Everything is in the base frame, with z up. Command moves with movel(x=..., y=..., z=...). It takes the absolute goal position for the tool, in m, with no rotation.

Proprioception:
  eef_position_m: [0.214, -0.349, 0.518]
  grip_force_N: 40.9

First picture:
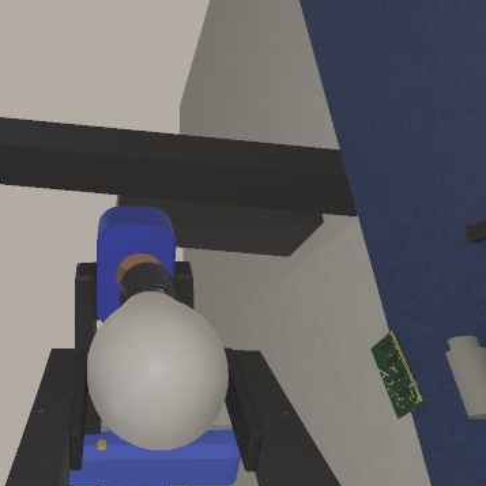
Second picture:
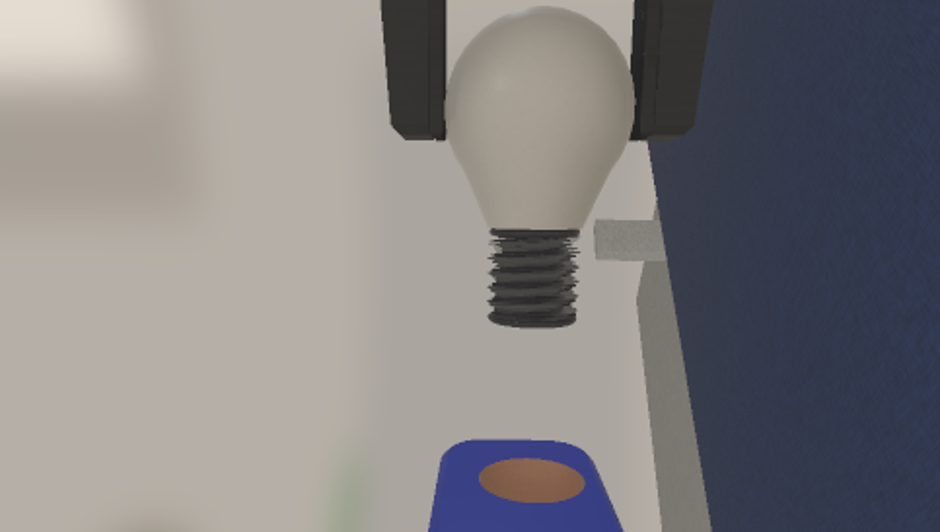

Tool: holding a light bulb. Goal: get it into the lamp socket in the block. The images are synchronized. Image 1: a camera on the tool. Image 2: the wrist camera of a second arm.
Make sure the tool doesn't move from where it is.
movel(x=0.214, y=-0.349, z=0.518)
